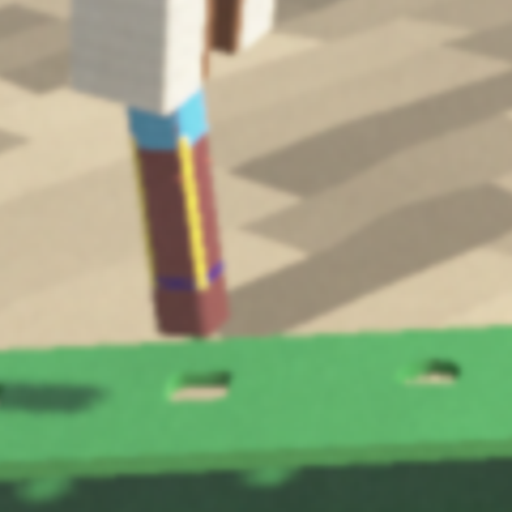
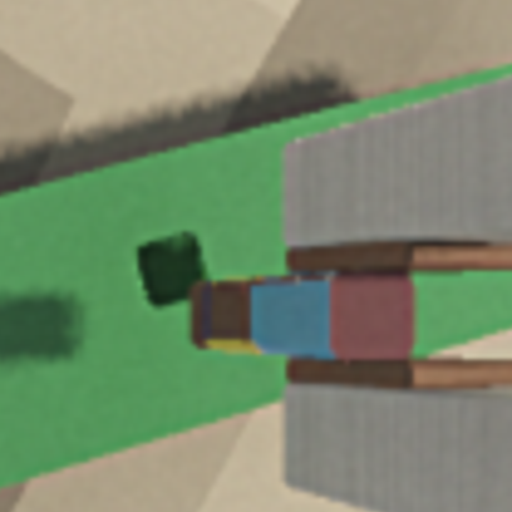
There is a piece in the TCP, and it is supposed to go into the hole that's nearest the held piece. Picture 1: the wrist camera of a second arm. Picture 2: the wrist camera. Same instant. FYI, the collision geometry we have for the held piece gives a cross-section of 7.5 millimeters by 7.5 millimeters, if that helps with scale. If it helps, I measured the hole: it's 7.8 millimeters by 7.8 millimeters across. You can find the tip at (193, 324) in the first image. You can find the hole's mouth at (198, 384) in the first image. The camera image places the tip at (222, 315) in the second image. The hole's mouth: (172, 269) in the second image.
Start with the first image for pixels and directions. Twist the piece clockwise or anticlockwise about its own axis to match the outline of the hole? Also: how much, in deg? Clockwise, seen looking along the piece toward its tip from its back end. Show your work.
Across its tip, its midline runs from (165, 322) to (221, 326)
Matched to the hole, that would run from (163, 325) to (223, 322)
So it's rolled about 16° clockwise
Answer: Anticlockwise, 16°

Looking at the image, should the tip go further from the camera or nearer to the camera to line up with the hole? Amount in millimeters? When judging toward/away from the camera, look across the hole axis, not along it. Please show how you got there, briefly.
The first image: tip at (193, 324), hole at (198, 384)
The second image: tip at (222, 315), hole at (172, 269)
Let g be the gap along the axis, d the offset away from the first image's camera, and s the offset to the right in the first image
s ≈ 0.4 mm
In the first image it looks 7.4 mm out along the axis: 0.9 g + 0.43 d = 7.4
In the second image it looks 5.6 mm across the axis (down is positive): -0.94 d - 0.35 s = 5.6
Solving: g = 11.1 mm, d = -6.1 mm
Answer: Further, 6.1 mm

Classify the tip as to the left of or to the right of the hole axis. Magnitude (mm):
Right, 0.4 mm
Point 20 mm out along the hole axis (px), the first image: (179, 240)
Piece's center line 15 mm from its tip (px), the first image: (178, 212)
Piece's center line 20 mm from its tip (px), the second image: (275, 315)
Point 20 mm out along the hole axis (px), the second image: (215, 264)
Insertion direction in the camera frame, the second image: [-0.28, 0.00, 0.96]
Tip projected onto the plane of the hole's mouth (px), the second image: (198, 315)
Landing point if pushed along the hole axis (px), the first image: (204, 405)
